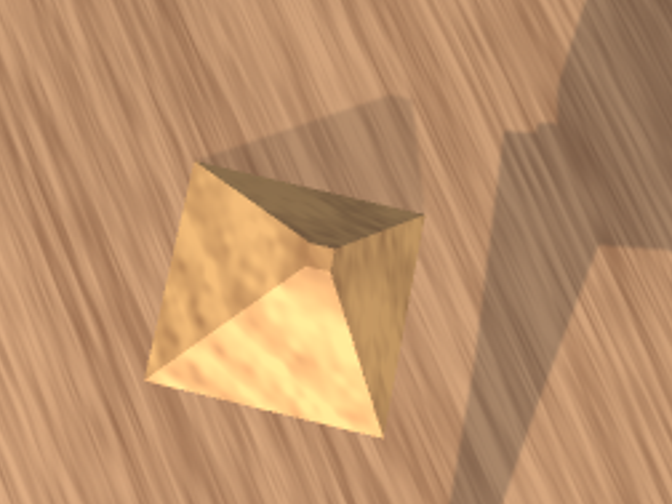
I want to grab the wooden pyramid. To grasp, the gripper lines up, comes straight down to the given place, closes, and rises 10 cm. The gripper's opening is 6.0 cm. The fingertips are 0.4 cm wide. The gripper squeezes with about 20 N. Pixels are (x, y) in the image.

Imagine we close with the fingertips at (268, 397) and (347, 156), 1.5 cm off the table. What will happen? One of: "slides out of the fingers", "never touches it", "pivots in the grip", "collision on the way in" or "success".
slides out of the fingers
